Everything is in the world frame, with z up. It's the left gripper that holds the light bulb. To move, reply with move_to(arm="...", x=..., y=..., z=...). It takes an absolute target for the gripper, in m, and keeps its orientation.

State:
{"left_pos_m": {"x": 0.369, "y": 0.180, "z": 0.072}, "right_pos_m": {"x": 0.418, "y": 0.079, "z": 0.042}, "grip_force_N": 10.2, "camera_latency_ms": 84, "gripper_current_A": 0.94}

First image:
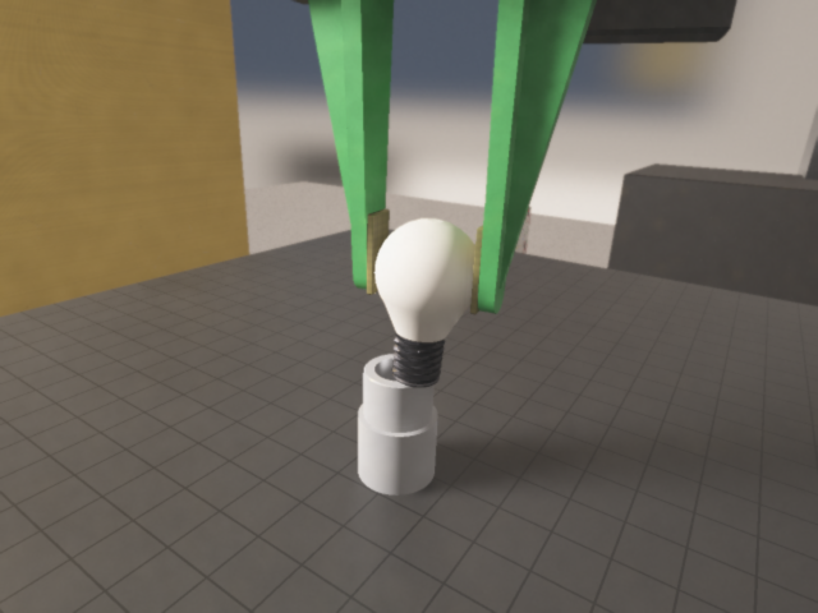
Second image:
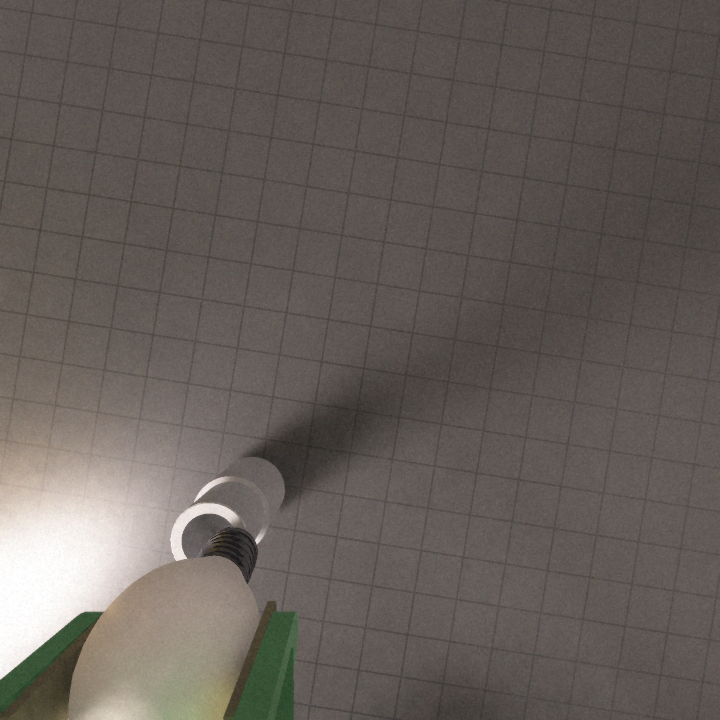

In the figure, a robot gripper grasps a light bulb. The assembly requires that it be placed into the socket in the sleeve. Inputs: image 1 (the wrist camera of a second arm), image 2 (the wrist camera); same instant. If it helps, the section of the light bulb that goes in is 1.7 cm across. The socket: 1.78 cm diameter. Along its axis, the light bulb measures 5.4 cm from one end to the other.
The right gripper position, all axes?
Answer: {"x": 0.418, "y": 0.079, "z": 0.042}

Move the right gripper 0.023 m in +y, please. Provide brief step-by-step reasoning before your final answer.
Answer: Now at {"x": 0.418, "y": 0.079, "z": 0.042}
Move by {"x": 0.000, "y": 0.023, "z": 0.000}
x: 0.418 + 0.000 = 0.418
y: 0.079 + 0.023 = 0.102
z: 0.042 + 0.000 = 0.042
Answer: move_to(arm="right", x=0.418, y=0.102, z=0.042)

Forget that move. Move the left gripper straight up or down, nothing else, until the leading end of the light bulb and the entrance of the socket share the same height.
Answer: move_to(arm="left", x=0.369, y=0.180, z=0.071)
